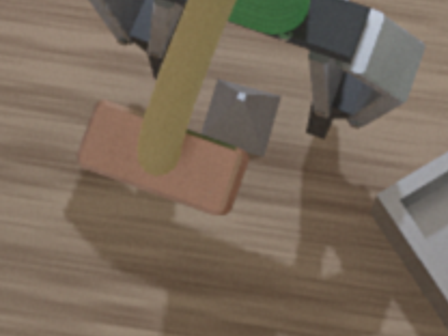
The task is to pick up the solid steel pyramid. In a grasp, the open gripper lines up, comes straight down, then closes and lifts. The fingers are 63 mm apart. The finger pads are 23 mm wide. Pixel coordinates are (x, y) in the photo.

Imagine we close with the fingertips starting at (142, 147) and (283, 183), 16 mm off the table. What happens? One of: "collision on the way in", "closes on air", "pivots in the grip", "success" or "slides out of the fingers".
closes on air
